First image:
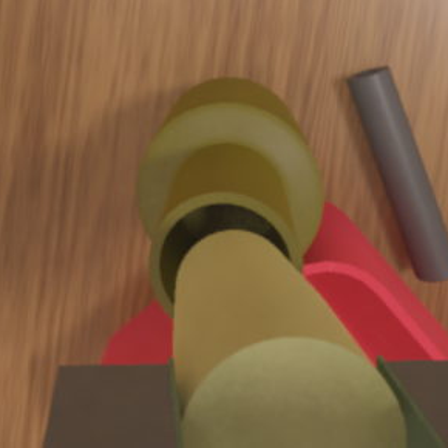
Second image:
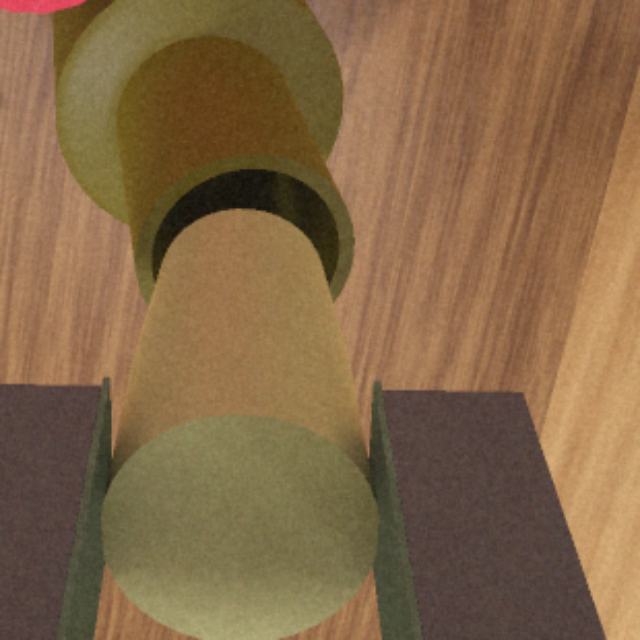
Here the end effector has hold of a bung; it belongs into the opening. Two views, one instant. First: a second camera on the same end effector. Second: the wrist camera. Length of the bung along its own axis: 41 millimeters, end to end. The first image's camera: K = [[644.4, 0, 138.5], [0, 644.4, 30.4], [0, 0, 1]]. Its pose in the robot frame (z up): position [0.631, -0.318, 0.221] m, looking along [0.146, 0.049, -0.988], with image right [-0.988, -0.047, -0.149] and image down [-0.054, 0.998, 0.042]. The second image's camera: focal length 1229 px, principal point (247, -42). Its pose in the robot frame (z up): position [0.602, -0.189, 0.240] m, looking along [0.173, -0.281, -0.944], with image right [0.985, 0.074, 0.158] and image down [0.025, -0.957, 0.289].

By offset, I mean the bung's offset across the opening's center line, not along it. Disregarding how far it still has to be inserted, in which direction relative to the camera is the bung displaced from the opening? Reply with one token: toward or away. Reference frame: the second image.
toward
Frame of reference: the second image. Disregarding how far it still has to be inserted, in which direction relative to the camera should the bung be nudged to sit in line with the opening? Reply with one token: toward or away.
away
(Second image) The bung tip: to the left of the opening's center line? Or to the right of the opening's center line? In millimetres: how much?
1.5 mm left
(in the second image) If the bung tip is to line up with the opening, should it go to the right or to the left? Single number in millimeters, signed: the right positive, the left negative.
+1.5
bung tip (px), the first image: (233, 287)
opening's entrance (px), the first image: (224, 268)
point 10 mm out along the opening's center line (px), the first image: (223, 292)
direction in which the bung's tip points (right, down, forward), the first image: [-0.01, -0.03, 1.00]
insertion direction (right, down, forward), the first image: [0.15, -0.04, 0.99]
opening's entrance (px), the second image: (246, 255)
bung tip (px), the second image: (241, 282)
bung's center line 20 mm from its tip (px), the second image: (241, 385)
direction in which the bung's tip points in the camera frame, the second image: [0.00, -0.30, 0.96]
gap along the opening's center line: 6.9 mm
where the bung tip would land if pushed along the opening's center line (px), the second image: (233, 253)
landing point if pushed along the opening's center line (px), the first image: (234, 271)
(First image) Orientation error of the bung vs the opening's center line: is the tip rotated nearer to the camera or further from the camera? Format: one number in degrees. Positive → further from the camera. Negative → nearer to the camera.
+1
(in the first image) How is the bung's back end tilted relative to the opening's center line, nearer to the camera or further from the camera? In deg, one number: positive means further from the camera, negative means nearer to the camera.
-1
